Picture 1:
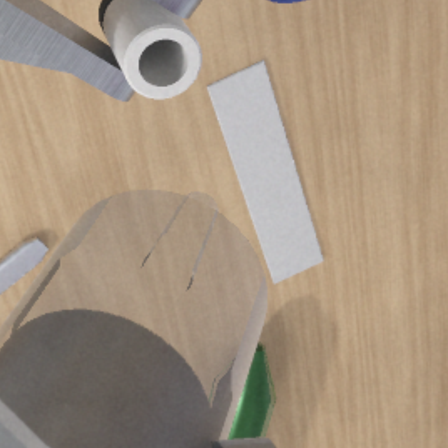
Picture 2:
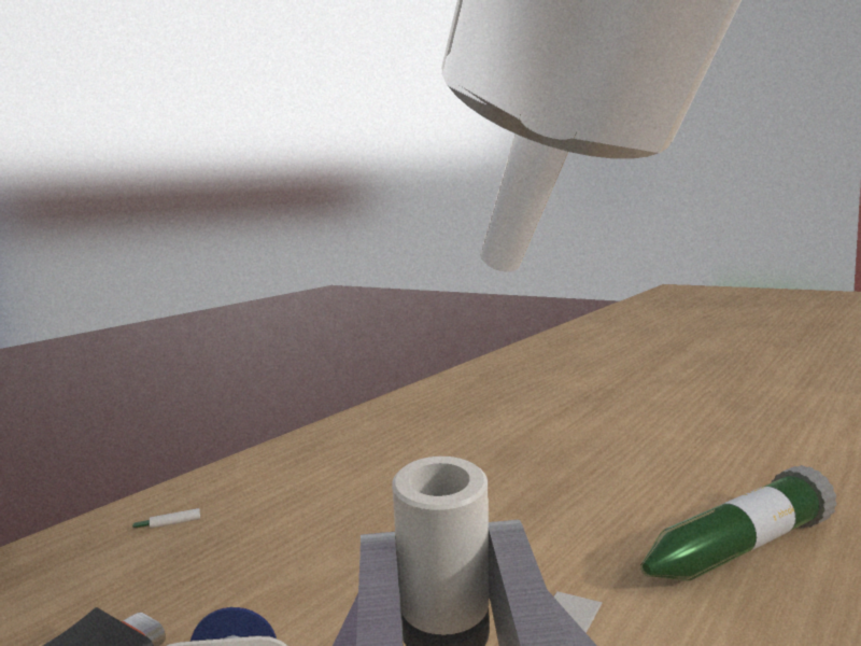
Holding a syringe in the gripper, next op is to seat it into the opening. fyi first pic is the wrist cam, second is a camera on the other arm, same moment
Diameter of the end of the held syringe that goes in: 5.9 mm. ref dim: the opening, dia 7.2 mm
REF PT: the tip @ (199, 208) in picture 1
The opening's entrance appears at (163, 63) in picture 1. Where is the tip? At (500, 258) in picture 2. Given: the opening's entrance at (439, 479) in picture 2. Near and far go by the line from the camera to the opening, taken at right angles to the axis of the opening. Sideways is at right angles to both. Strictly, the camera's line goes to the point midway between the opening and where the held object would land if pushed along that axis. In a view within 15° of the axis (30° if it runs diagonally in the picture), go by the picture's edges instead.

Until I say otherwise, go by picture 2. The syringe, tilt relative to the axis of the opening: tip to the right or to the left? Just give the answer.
Left
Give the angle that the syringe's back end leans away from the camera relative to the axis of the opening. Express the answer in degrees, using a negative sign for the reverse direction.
-21
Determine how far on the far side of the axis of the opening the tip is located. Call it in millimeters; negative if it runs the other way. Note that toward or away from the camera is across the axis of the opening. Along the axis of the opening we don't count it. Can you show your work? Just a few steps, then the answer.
Picture 2: tip at (500, 258), opening at (439, 479)
Picture 1: tip at (199, 208), opening at (163, 63)
Let g be the gap along the axis, d the offset away from picture 2's camera, and s the offset to the right in picture 2
s ≈ 7.6 mm
In picture 2 it looks 24.3 mm out along the axis: 0.85 g + 0.53 d - 0.03 s = 24.3
In picture 1 it looks 17.9 mm out along the axis: 0.42 g + 0.87 d + 0.27 s = 17.9
Solving: g = 25.0 mm, d = 6.1 mm
=> 6.1
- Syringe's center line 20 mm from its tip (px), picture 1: (160, 287)
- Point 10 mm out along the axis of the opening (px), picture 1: (179, 90)
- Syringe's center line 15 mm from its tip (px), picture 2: (542, 140)
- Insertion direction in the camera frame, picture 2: [0.04, 0.94, 0.34]
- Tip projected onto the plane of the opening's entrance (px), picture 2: (501, 451)
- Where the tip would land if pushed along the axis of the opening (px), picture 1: (157, 126)
